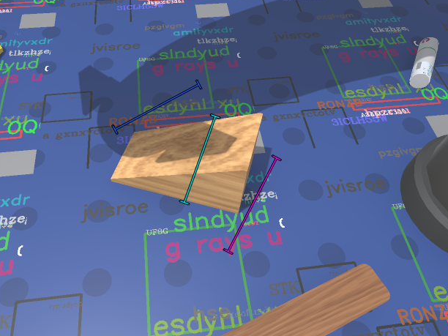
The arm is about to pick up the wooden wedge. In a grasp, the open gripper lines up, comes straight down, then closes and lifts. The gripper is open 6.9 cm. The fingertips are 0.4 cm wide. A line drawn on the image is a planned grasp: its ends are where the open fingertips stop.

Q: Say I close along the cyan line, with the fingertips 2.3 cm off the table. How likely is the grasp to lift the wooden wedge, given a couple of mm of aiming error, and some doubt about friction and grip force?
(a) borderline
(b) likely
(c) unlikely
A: b
